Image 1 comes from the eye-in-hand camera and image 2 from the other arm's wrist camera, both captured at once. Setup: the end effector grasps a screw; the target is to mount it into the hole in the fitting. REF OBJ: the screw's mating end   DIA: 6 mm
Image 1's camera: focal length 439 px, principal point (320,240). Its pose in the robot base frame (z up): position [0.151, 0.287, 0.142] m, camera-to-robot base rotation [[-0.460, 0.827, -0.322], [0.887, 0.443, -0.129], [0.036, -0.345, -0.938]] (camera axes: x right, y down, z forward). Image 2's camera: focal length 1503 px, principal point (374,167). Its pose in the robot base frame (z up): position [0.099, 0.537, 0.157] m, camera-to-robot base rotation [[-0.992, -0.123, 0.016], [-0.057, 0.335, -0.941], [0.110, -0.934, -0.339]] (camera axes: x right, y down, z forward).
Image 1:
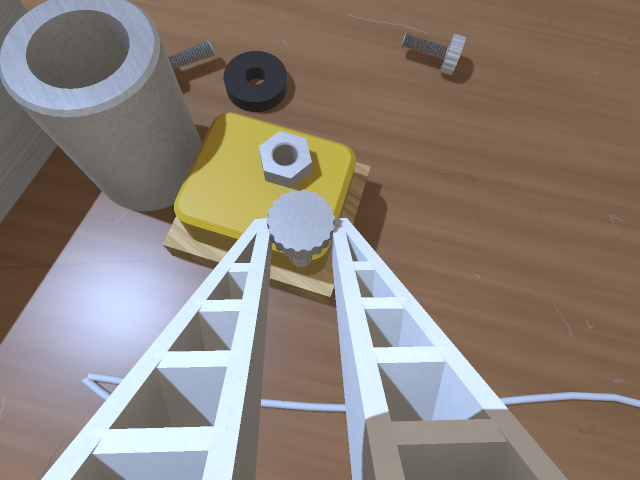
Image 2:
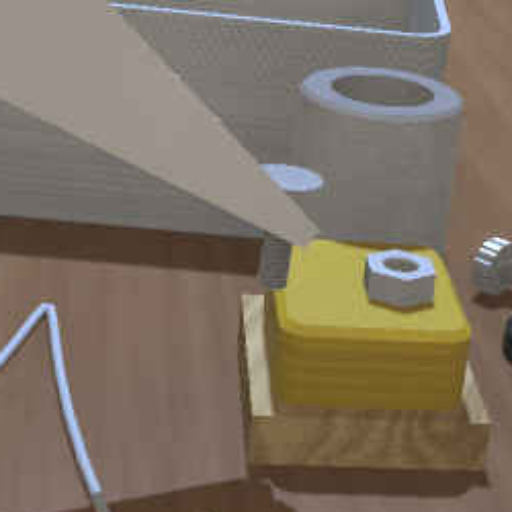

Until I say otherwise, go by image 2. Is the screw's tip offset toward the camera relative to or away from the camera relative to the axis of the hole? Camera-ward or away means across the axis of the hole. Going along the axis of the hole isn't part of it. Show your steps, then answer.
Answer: Image 2: lower end at (272,284), hole at (401,264)
Image 1: lower end at (301,256), hole at (285,154)
Let g be the gap along the axis, d the offset away from image 2's camera, and s the offset to the right in image 2
s ≈ -25.2 mm
In image 2 it looks -7.1 mm out along the axis: 0.92 g + 0.4 d + 0.02 s = -7.1
In image 1 it looks 2.1 mm across the axis (right is positive): -0.86 d + 0.51 s = 2.1
Solving: g = 0.4 mm, d = -17.4 mm
Answer: Toward
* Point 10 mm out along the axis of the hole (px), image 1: (283,133)
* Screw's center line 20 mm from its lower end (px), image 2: (285,189)
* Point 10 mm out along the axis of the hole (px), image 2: (406,219)
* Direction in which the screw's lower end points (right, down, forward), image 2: [-0.15, 0.93, 0.33]
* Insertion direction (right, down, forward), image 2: [-0.11, 0.93, 0.34]
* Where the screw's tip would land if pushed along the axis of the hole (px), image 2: (271,285)
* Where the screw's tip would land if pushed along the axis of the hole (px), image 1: (301,256)
